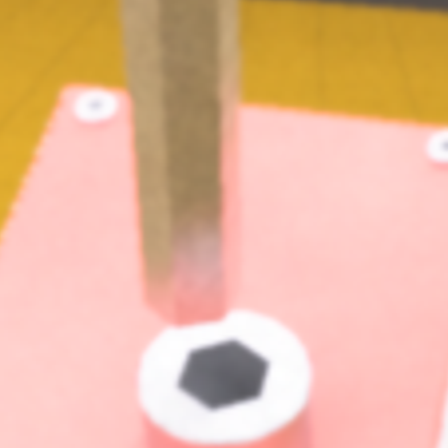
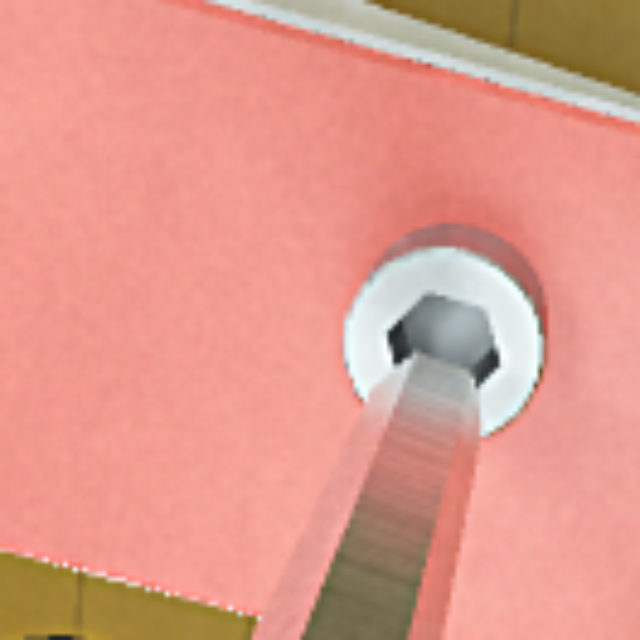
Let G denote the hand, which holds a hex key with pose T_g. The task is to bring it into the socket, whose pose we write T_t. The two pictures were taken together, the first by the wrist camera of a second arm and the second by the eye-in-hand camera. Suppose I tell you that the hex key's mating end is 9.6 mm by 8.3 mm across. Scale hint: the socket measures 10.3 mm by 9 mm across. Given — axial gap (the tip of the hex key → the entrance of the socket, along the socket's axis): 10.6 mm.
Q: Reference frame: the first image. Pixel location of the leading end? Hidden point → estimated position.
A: (193, 299)
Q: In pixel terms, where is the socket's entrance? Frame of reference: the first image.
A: (224, 373)
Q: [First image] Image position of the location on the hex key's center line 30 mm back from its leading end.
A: (182, 53)
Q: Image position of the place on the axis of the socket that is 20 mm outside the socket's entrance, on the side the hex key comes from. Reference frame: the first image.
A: (211, 232)
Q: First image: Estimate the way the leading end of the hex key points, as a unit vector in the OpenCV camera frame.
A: [-0.01, 0.63, 0.77]
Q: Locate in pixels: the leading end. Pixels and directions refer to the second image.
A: (427, 407)
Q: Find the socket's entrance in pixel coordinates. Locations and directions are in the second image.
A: (443, 349)
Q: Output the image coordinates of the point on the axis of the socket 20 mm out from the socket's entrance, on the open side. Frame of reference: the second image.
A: (426, 410)
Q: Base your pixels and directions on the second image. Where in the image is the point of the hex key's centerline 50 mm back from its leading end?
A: (363, 602)
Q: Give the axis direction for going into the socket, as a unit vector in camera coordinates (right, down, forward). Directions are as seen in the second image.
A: [0.02, -0.29, 0.96]
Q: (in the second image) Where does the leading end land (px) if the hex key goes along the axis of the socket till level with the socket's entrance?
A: (436, 375)
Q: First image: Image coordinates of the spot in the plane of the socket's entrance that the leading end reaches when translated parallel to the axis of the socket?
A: (200, 370)
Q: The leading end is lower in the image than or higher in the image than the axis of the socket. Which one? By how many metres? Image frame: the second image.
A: Lower, 0.0023 m
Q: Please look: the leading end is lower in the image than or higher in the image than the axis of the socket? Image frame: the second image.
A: Lower
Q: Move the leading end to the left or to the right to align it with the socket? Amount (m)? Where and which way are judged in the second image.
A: Right, 0.0006 m
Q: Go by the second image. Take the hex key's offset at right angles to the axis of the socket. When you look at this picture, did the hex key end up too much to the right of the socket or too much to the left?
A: left
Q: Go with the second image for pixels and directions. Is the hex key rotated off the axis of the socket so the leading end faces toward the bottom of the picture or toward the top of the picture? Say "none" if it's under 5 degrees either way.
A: none
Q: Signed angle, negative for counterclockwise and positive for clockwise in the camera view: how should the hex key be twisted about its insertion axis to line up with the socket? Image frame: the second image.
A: -5°
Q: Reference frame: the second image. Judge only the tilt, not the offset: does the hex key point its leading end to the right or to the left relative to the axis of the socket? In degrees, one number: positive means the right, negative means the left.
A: 0
